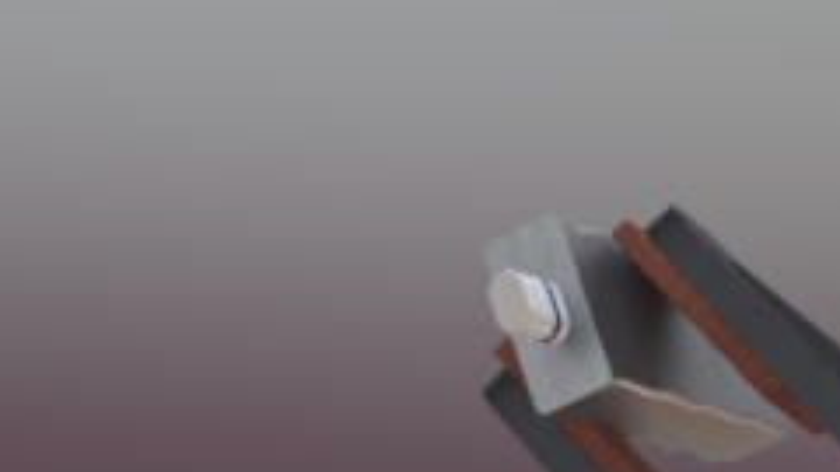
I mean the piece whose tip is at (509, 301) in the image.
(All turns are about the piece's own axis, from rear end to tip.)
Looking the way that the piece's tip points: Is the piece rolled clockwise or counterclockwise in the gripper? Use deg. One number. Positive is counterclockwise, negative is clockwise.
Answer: 24
